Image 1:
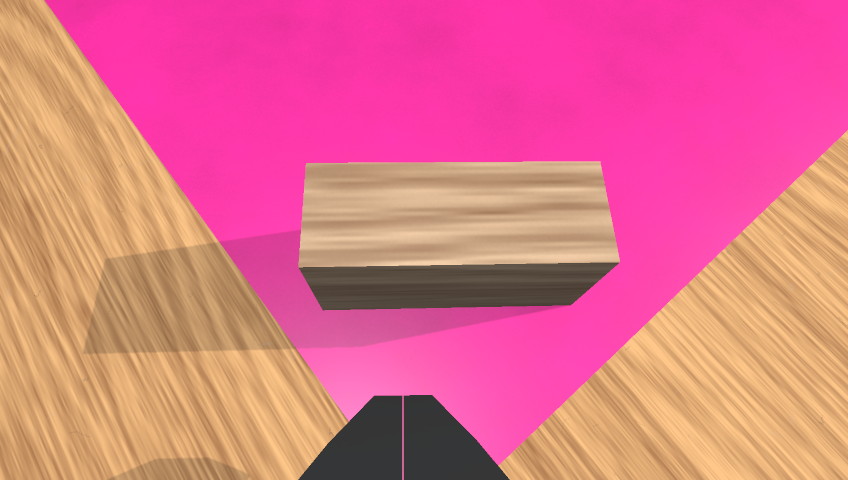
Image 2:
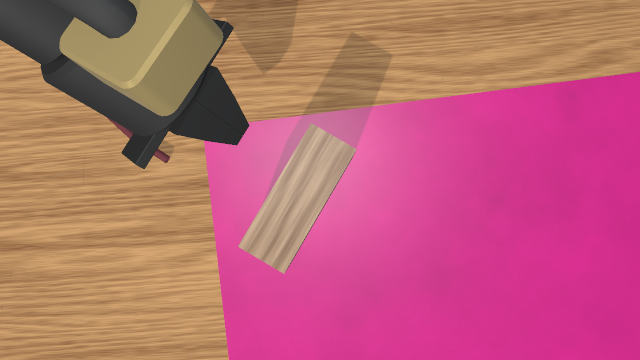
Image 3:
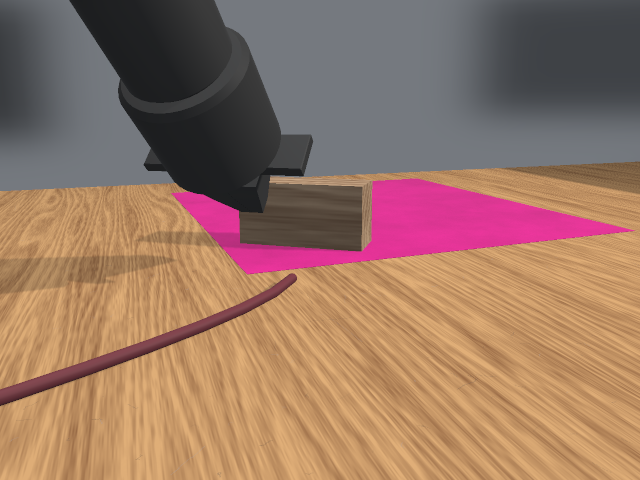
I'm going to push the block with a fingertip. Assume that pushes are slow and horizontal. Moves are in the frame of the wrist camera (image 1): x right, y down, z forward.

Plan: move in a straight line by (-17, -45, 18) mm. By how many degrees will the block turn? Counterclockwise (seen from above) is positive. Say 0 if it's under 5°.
-21

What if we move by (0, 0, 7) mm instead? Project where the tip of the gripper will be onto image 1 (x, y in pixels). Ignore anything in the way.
(404, 401)

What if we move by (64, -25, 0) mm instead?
(668, 308)

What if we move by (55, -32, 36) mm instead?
(583, 270)

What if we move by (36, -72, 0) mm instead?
(552, 112)

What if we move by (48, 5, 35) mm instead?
(561, 387)

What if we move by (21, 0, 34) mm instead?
(475, 373)
